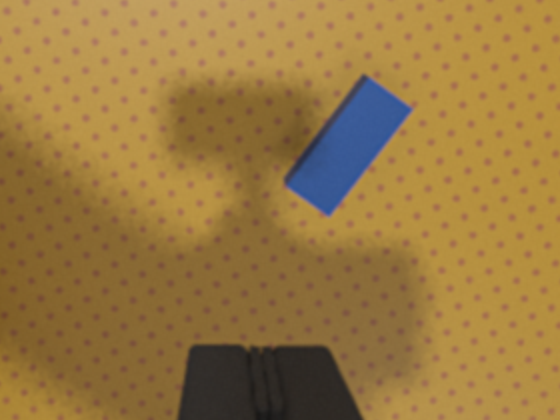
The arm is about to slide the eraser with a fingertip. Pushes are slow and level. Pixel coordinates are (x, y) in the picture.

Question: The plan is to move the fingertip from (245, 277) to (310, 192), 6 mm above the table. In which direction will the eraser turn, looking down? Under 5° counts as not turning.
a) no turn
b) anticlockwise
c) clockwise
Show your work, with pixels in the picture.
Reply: In the picture, it goes mostly up.
The center of mass is at (346, 144).
The push's line passes through the center of mass.
Pushing up, through the center of mass, slides it with almost no turn.
Answer: a
